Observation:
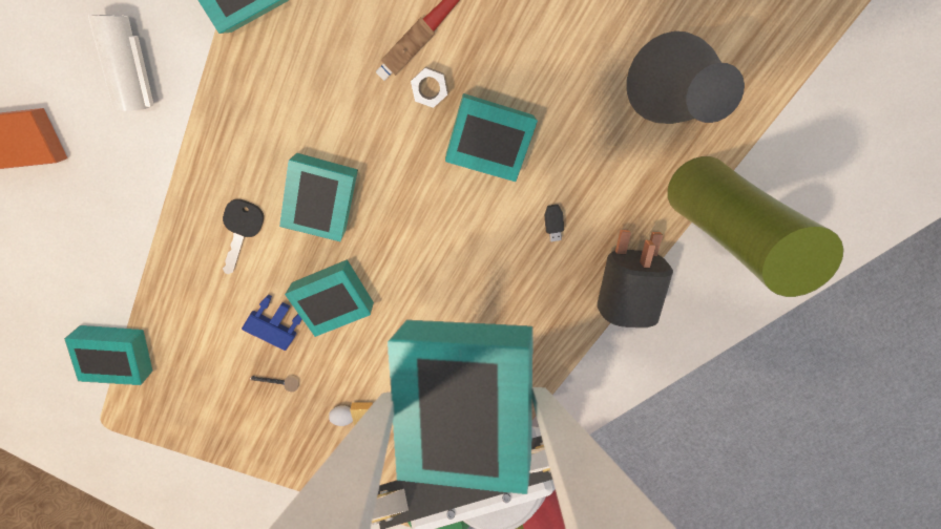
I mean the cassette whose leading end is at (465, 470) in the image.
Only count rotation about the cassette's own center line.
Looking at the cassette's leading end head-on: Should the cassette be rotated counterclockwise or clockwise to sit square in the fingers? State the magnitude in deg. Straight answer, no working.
12° clockwise
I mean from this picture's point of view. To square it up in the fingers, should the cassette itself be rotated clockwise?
No
